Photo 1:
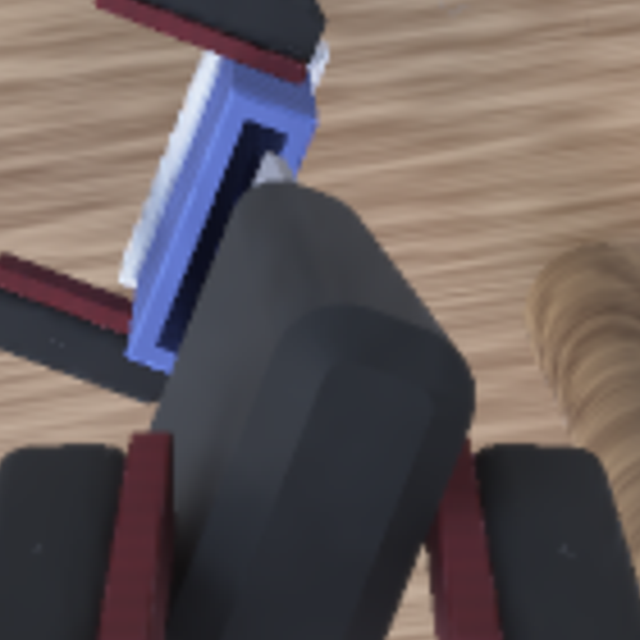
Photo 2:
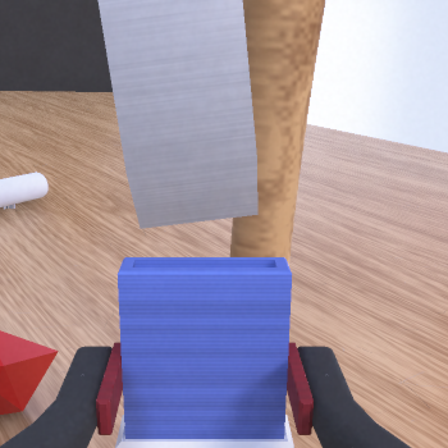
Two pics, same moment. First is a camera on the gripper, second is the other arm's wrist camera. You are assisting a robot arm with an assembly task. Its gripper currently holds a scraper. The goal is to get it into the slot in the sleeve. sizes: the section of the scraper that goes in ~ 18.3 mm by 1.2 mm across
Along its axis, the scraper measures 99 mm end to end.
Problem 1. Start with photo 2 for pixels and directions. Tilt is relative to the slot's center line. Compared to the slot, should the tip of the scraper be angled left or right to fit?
Left.
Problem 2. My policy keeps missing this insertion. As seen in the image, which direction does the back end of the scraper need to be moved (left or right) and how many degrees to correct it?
Right, 7 degrees
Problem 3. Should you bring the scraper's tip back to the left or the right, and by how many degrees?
The left, 7°
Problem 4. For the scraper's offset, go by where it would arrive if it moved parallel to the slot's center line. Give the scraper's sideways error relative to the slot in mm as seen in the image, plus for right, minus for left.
-0.9 mm
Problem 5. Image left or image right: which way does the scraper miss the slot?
Image left
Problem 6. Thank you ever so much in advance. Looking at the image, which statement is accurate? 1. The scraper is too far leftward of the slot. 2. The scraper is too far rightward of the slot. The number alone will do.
1
